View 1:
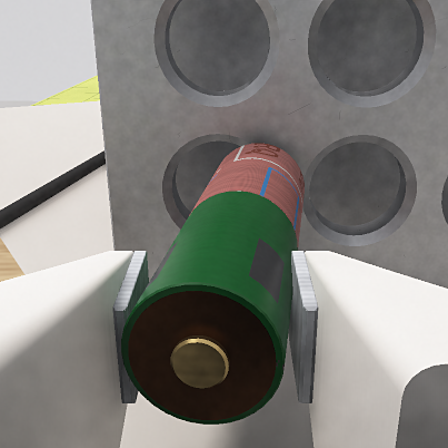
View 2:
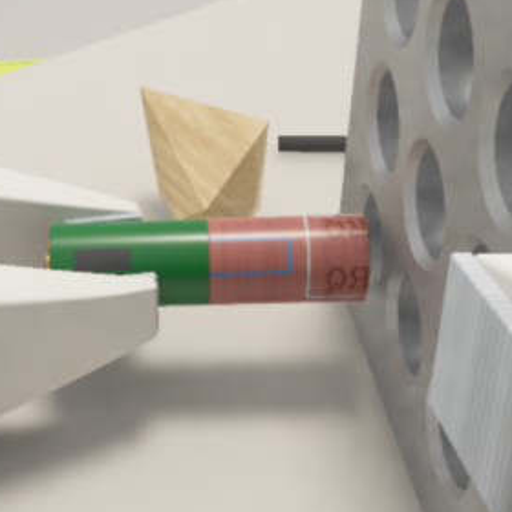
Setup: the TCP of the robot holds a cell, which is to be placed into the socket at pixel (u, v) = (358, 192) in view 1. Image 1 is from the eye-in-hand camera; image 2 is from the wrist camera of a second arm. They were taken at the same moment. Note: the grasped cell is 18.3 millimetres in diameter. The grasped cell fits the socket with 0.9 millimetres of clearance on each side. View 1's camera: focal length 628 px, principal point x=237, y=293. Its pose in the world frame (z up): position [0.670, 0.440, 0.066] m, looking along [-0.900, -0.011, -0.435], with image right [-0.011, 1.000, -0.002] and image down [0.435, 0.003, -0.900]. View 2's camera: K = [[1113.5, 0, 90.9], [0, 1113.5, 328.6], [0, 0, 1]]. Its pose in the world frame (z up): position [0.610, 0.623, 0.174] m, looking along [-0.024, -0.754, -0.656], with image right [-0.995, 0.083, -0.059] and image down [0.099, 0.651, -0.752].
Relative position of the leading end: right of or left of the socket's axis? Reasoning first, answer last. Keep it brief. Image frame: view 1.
Leading end at x=259, y=188, socket at x=358, y=192
Gap along the axis ≈ 3.0 mm
Pushed straight in, it lands at x=259, y=183
Its miss has a component of 94.8 px left
Scale that way ≈ 4.91 px/mm
Offset = 94.8 / 4.91 = 19.3 mm
So: Left

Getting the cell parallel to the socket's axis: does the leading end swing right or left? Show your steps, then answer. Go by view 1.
Leading end at x=259, y=188
50 mm back along its center line: x=221, y=298
If it were straight, that would be at x=257, y=297
The difference has a component of 34.7 px left
At about 7.58 px/mm, that's 34.7 / 7.58 = 4.6 mm
Its rear end leans asin(4.6 / 50) = 5° that way, so its leading end points right
So: Left

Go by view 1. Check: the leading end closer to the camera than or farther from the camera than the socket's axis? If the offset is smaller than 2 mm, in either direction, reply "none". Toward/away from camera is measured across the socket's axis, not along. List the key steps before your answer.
View 1: leading end at x=259, y=188, socket at x=358, y=192
View 2: leading end at x=363, y=257, socket at x=402, y=326
Let g be the gap along the axis, d the offset away from view 1's camera, and s the offset to the right in view 1
s ≈ -19.3 mm
In view 1 it looks -9.7 mm out along the axis: 0.32 g + 0.92 d + 0.21 s = -9.7
In view 2 it looks 6.7 mm out along the axis: 0.96 g + 0.12 d - 0.24 s = 6.7
Solving: g = 3.1 mm, d = -7.2 mm
So: Closer
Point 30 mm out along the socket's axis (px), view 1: x=384, y=246
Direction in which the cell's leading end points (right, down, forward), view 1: [0.13, -0.44, 0.89]
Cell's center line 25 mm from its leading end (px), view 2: x=242, y=261
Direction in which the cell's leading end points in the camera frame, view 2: [1.00, -0.03, -0.07]
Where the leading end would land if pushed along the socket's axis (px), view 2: x=377, y=256

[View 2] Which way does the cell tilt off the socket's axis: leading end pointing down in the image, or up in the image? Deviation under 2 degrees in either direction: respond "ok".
Down

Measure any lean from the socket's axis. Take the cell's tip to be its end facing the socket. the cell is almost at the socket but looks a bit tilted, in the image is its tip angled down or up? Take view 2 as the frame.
its tip is angled down.
